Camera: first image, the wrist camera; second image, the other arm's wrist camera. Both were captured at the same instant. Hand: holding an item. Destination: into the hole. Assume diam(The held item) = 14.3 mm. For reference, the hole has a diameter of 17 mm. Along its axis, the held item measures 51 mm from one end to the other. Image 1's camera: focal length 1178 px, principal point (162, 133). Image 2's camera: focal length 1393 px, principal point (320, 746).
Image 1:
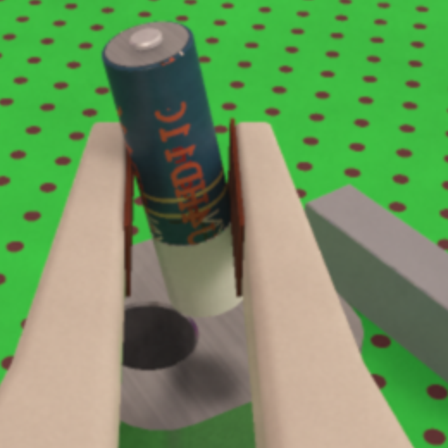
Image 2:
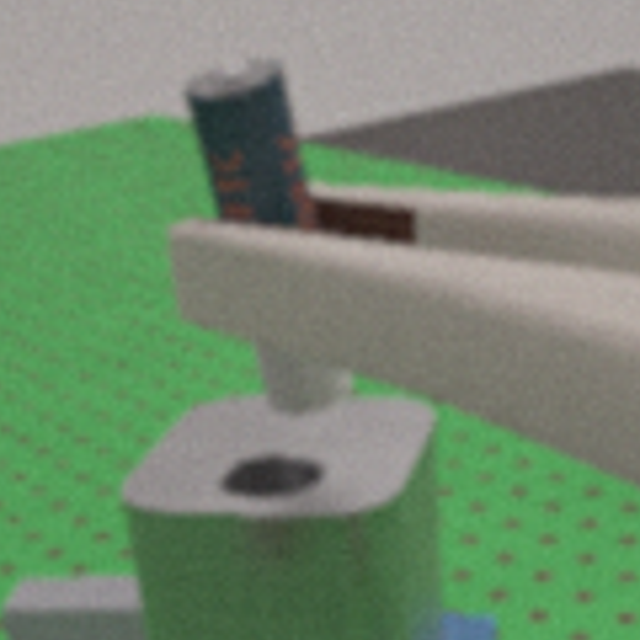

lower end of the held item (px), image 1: (209, 290)
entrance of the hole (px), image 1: (148, 334)
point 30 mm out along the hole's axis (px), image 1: (147, 198)
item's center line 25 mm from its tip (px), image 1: (180, 175)
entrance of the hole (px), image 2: (271, 475)
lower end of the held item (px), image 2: (310, 393)
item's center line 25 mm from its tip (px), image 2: (274, 247)
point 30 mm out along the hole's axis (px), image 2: (250, 289)
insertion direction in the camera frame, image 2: [0.08, 0.83, 0.55]
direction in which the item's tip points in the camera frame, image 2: [0.21, 0.71, 0.67]
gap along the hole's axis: 10 mm
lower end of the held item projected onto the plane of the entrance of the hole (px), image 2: (315, 453)
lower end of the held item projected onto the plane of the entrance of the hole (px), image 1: (208, 335)
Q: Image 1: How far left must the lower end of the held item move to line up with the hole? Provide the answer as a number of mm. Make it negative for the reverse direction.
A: 11
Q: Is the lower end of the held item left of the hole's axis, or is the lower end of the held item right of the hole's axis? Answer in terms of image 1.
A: right
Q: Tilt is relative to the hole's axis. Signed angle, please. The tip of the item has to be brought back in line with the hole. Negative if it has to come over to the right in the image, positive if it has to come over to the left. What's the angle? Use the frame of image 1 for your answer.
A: 12°
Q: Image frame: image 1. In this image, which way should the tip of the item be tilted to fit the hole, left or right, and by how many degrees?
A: Left, 12 degrees
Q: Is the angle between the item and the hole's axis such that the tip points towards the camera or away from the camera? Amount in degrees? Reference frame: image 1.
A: 1° away
